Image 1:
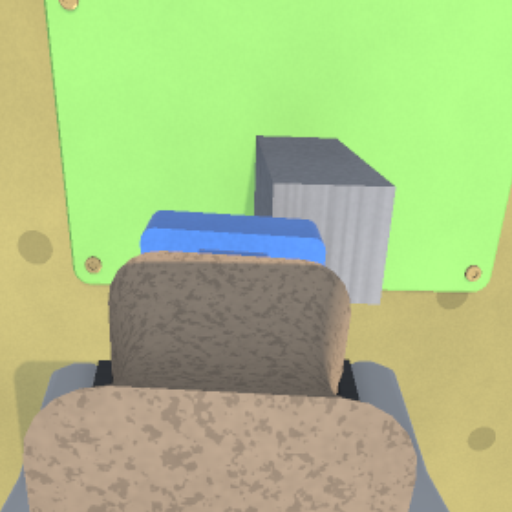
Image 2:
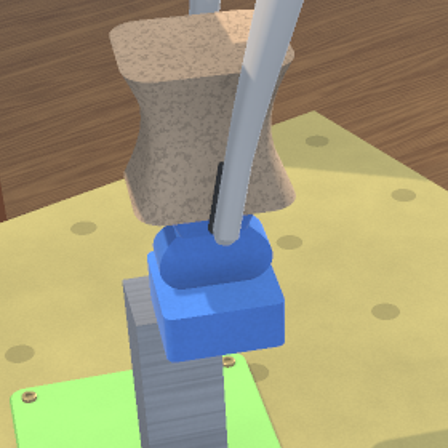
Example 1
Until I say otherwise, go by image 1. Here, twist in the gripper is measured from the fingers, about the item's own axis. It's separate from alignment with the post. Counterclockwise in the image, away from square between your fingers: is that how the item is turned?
No
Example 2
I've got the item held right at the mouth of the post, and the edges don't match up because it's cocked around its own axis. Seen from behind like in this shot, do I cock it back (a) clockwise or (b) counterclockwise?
b
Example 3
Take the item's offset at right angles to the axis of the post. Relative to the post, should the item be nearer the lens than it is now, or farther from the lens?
Nearer
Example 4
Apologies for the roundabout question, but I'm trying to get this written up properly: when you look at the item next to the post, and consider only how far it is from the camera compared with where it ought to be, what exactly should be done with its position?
Move it closer to the camera
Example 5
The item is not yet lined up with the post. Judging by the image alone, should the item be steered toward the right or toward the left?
Toward the right
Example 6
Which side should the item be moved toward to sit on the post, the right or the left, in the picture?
right
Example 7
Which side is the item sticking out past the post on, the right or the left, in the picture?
left
